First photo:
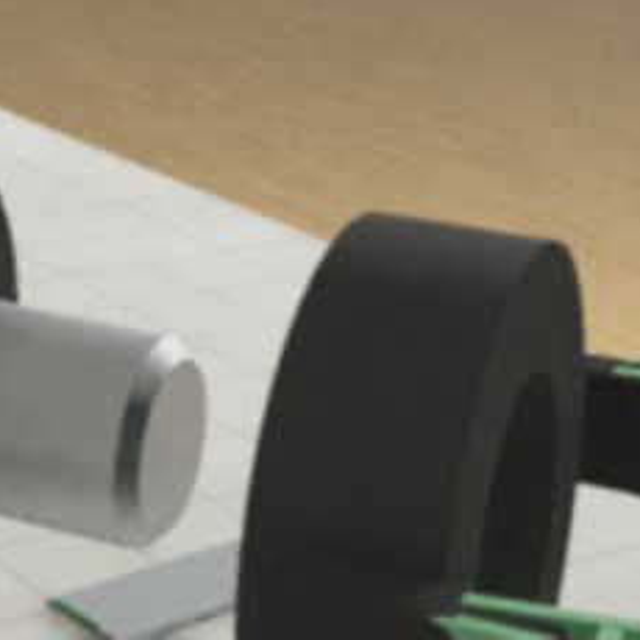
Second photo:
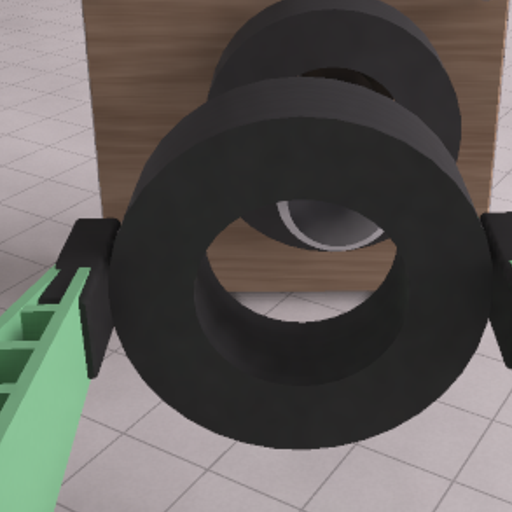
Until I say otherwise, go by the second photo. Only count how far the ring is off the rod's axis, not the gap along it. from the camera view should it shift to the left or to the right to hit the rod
to the right
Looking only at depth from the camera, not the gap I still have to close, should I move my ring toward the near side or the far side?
Toward the far side.
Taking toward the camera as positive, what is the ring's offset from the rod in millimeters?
2.6 mm
